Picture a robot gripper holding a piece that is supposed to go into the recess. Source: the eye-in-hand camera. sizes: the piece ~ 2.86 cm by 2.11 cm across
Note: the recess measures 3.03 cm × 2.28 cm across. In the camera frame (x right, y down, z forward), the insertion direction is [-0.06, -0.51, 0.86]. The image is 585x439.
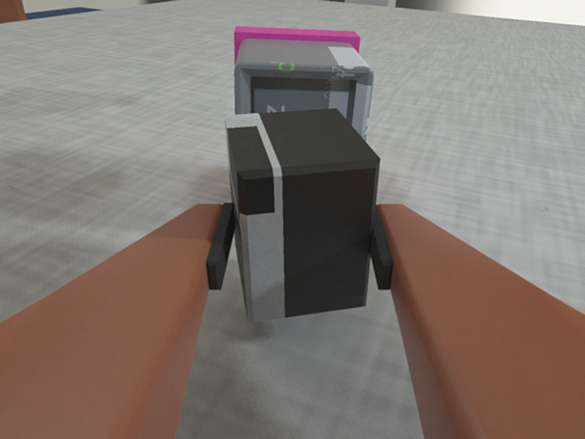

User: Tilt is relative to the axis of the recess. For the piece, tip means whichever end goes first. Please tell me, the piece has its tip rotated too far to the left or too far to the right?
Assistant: Too far to the left.

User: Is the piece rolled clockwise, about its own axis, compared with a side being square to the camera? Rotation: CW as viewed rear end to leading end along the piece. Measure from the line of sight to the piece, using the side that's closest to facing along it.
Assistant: Yes

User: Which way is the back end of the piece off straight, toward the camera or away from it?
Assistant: Away from the camera, by 2°.

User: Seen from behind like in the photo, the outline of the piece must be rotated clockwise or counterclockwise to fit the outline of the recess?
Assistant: clockwise

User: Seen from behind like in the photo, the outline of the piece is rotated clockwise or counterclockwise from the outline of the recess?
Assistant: counterclockwise

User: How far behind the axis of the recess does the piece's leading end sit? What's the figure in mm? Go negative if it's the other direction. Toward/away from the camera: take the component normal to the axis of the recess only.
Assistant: +0.9

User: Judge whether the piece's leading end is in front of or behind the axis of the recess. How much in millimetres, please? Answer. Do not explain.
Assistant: Behind, 0.9 mm
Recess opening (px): (301, 148)
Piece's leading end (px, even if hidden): (282, 178)
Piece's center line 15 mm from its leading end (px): (296, 215)
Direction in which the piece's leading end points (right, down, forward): [-0.20, -0.51, 0.84]

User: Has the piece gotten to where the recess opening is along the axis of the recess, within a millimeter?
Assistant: No
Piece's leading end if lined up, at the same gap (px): (305, 172)
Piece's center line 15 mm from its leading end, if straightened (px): (284, 215)
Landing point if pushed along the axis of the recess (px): (280, 154)
